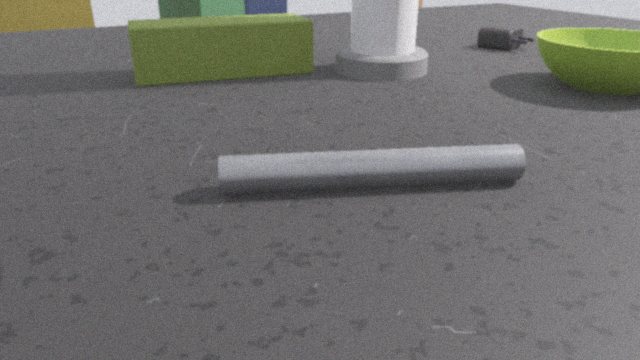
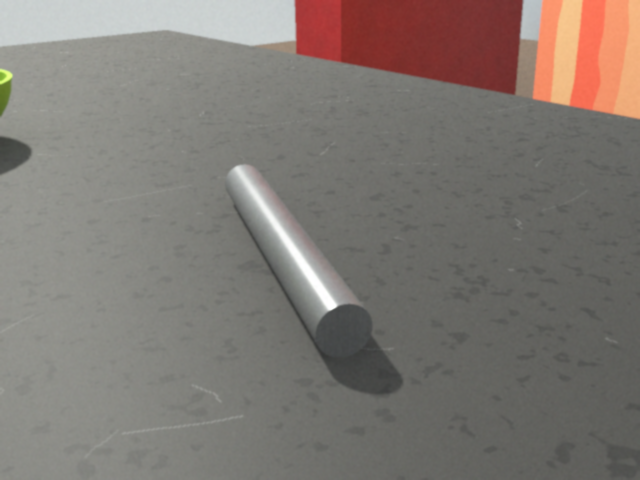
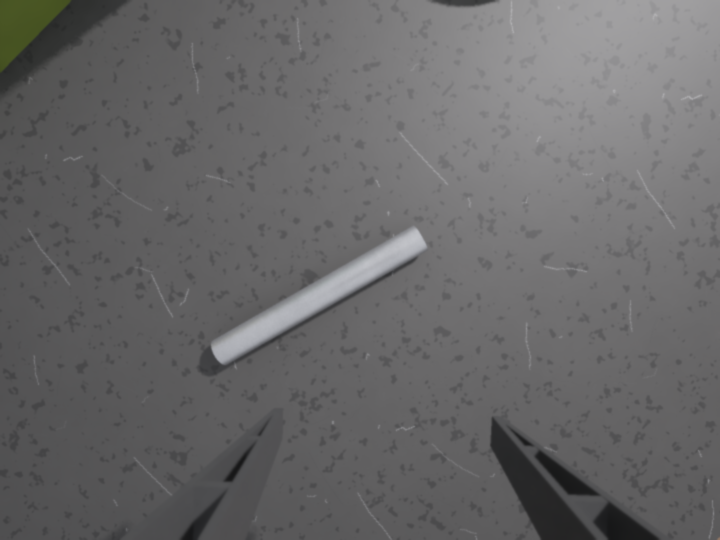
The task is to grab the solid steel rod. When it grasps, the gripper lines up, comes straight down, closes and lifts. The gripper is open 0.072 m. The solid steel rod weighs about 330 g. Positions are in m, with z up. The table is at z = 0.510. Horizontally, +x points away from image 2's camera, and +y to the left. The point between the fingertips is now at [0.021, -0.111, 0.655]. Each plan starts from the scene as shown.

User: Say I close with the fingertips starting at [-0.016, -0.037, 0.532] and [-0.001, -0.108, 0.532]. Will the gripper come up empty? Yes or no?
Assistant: Yes

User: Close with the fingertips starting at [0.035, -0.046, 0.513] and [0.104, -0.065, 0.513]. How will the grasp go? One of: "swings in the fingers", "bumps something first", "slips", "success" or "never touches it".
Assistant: bumps something first

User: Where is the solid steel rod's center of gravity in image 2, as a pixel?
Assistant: [282, 239]
